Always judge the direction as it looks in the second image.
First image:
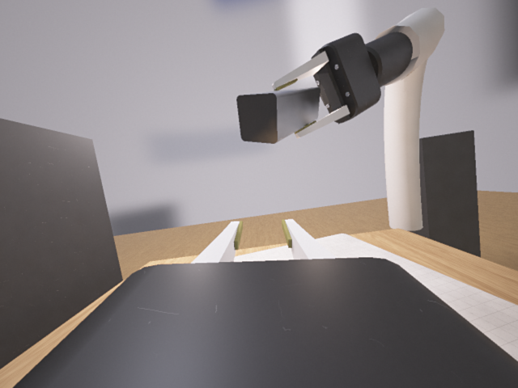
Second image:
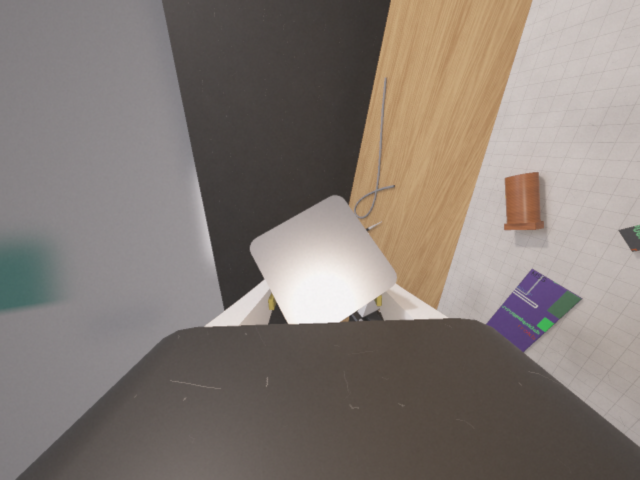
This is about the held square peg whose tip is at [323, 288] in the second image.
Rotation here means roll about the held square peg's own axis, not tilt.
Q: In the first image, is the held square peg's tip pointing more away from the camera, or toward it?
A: Toward

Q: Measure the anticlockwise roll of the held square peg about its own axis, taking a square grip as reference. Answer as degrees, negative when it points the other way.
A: 29

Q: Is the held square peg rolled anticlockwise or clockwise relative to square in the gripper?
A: Anticlockwise
